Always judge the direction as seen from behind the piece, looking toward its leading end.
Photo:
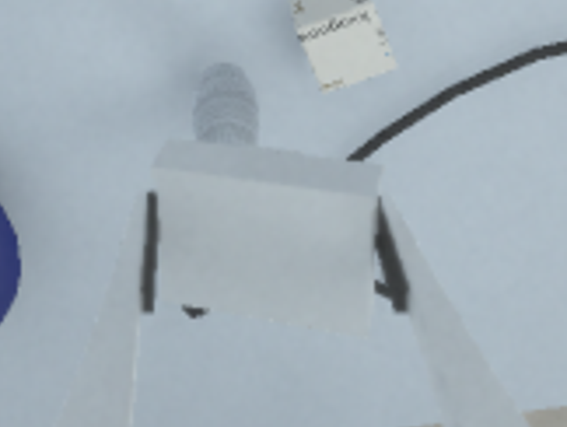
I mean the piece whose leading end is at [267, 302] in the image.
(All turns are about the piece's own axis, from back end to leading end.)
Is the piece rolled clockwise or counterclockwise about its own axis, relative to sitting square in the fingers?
Clockwise
